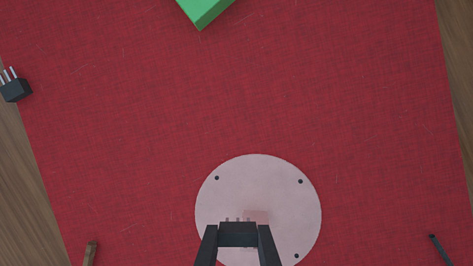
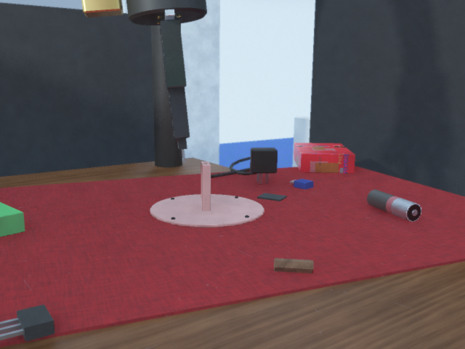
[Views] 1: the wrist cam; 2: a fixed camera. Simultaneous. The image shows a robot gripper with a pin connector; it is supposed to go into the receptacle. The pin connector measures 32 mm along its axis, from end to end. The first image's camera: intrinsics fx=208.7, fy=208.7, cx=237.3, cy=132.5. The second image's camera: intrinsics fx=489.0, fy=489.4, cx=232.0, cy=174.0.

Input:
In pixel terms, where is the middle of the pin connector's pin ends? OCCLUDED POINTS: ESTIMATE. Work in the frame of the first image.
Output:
(237, 218)
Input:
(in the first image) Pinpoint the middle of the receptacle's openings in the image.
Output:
(255, 247)
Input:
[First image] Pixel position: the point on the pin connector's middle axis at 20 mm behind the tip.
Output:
(237, 231)
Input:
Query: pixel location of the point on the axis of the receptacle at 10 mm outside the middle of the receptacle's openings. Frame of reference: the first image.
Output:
(255, 255)
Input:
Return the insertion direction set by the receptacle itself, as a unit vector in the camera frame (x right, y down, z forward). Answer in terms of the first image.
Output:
[0.07, -0.10, 0.99]
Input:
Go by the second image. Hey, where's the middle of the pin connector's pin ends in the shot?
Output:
(184, 161)
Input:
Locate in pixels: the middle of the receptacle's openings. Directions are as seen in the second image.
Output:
(205, 163)
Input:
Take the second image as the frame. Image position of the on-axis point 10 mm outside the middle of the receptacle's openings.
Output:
(205, 154)
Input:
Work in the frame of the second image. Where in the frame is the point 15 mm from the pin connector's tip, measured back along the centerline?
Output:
(182, 148)
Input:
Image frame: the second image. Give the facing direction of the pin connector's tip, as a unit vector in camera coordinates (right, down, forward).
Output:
[0.09, 0.98, 0.14]
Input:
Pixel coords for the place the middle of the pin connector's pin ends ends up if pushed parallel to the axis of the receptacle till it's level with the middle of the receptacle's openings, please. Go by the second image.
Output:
(184, 165)
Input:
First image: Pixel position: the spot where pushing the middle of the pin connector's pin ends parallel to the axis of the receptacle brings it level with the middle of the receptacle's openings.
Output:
(238, 216)
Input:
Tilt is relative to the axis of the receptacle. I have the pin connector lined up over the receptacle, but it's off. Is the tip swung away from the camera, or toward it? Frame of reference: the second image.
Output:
Toward the camera.
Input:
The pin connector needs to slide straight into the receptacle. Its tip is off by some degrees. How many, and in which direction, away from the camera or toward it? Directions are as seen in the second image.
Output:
3.7 degrees, toward the camera.
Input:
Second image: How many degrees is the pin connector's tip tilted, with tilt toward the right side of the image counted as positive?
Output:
5.8°
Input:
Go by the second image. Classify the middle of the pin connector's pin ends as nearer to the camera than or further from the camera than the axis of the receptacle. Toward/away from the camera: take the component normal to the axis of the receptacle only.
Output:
Nearer
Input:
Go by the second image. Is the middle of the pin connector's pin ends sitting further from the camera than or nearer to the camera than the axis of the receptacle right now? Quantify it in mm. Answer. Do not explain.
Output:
15.8 mm nearer
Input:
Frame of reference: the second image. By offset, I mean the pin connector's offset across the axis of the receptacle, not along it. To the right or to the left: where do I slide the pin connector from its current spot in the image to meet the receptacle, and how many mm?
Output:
To the right, 24.3 mm
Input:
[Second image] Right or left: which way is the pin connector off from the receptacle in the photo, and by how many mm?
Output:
Left, 24.3 mm
